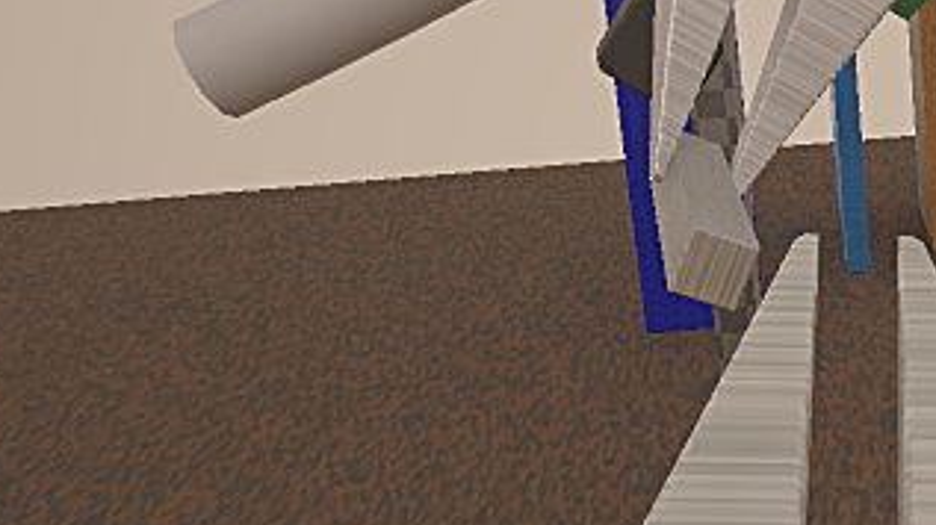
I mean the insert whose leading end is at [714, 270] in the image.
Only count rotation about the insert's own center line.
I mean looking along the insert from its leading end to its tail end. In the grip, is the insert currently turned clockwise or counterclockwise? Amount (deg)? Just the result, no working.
9° counterclockwise

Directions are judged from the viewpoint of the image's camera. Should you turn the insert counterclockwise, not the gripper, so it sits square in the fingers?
No
